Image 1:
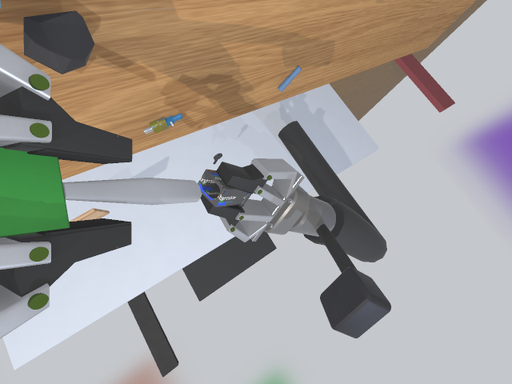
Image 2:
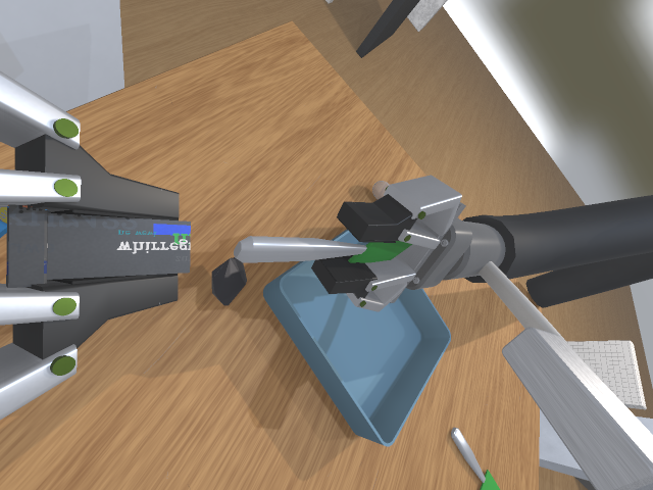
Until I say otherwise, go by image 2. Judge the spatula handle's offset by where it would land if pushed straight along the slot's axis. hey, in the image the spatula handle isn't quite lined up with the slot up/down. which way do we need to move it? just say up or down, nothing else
up

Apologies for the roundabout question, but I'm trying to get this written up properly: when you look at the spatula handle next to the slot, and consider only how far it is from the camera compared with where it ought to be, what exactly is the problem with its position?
It's too close to the camera
